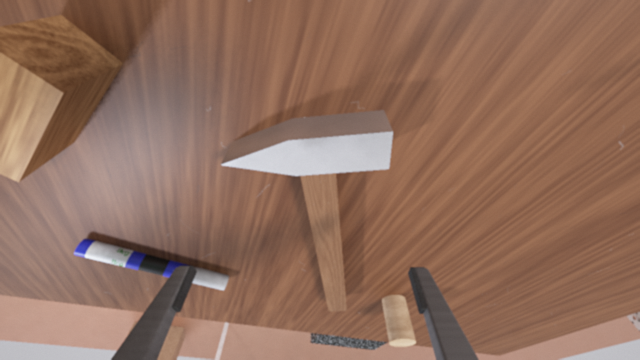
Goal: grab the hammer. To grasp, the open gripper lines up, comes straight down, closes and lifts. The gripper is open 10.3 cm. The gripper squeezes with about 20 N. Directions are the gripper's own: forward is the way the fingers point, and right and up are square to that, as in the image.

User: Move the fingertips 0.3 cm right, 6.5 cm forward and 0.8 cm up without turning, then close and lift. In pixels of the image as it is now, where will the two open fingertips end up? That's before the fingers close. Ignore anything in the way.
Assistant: (235, 170) and (390, 170)

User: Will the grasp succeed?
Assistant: Yes.

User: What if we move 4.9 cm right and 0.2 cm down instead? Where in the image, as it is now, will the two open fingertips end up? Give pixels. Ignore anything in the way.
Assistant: (297, 270) and (510, 271)

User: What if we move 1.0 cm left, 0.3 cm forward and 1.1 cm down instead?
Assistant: (185, 273) and (383, 274)

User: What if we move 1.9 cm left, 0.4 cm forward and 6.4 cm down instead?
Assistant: (202, 309) and (355, 311)
